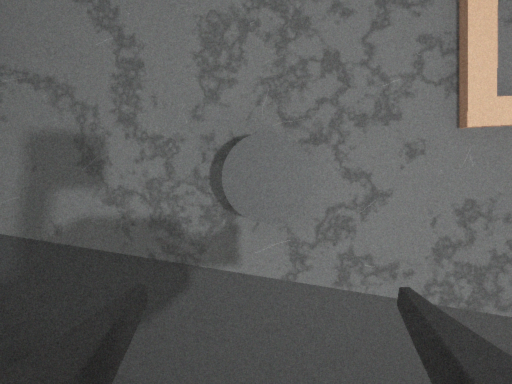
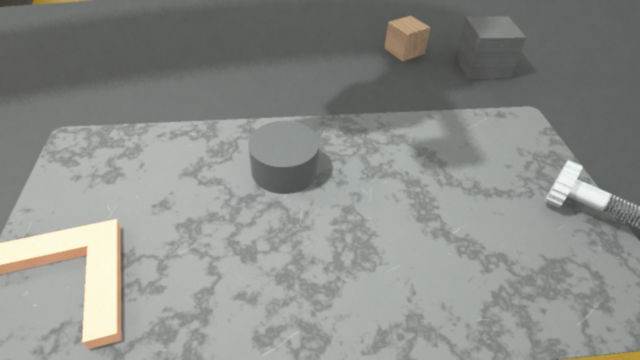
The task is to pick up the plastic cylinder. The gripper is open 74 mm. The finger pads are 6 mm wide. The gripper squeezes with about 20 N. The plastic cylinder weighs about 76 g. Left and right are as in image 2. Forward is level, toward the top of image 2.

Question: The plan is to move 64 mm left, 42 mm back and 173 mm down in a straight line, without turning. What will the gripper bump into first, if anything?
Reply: The plastic cylinder
